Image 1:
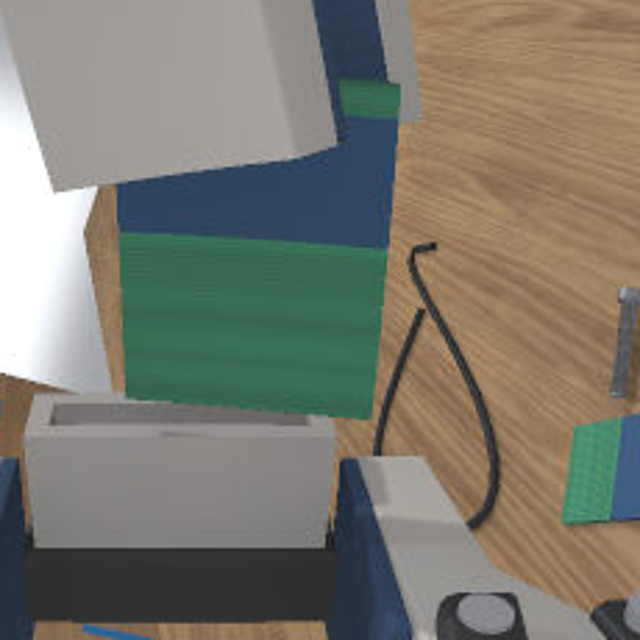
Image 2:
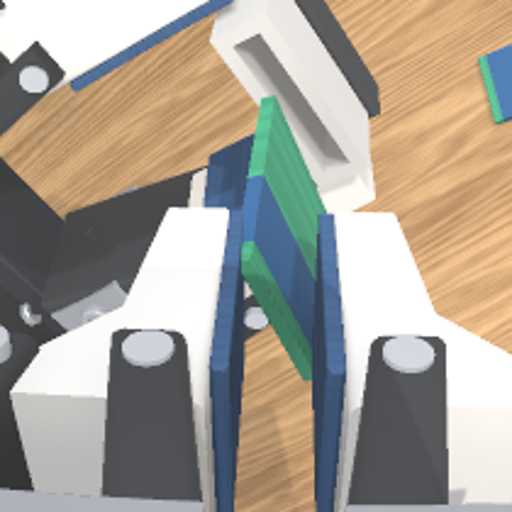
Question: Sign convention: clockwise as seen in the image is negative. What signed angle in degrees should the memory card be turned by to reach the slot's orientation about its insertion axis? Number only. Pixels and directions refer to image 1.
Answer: 11
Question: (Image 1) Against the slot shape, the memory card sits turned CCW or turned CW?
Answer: CW
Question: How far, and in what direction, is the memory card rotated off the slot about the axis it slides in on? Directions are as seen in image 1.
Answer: 11 degrees clockwise
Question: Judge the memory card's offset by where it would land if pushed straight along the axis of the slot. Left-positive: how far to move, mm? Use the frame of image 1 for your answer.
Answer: 6.8 mm
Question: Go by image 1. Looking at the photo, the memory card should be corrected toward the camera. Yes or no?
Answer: No
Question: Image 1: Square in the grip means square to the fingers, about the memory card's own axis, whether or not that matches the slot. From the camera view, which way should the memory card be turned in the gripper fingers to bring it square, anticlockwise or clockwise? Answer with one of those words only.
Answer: clockwise
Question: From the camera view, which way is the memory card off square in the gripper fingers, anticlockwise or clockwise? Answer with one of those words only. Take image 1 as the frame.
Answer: anticlockwise
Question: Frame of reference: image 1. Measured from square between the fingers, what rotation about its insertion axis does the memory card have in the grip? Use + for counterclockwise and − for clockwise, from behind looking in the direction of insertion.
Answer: 21°
